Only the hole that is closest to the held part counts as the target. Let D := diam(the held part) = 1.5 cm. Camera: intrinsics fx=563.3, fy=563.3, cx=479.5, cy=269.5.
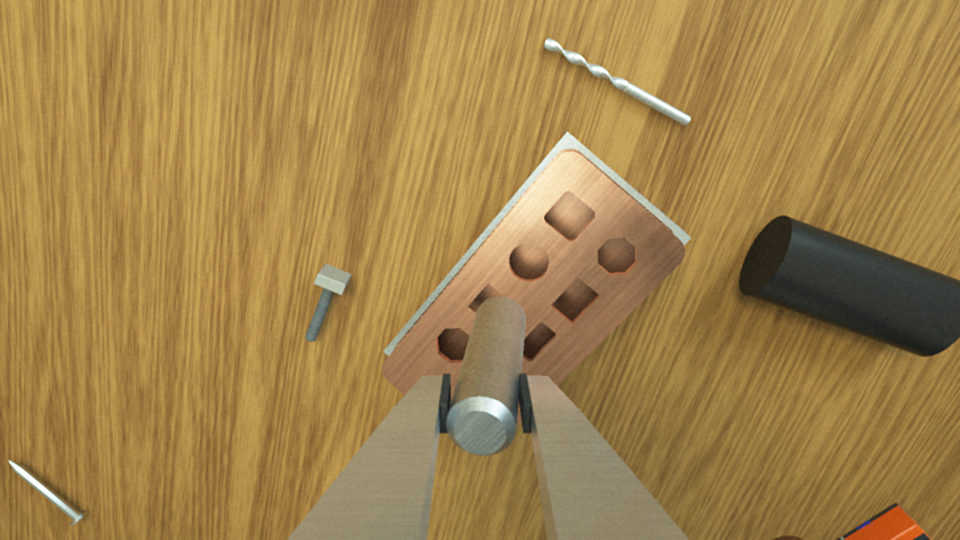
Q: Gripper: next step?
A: Swing the held part's back end 3.0 degrees to the left and 4.7 degrees nearer to the camera, pivoting on its leading end. Shift the held part 3.9 mm to the right and 4.6 mm nearer to the camera. Then slide it straight in.

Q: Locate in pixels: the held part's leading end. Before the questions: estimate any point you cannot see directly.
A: (501, 316)

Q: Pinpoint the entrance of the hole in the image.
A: (528, 262)

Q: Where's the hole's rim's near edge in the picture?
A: (534, 243)

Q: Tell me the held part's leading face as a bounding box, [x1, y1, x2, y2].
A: [483, 299, 519, 332]

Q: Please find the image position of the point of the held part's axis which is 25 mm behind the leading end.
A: (493, 358)

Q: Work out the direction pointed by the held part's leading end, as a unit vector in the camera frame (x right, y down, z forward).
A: [0.11, -0.36, 0.93]

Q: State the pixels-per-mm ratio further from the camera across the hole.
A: 2.5

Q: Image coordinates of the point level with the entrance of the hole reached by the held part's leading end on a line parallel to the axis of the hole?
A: (515, 270)

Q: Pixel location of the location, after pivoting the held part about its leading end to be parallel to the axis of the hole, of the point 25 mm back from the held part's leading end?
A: (490, 349)
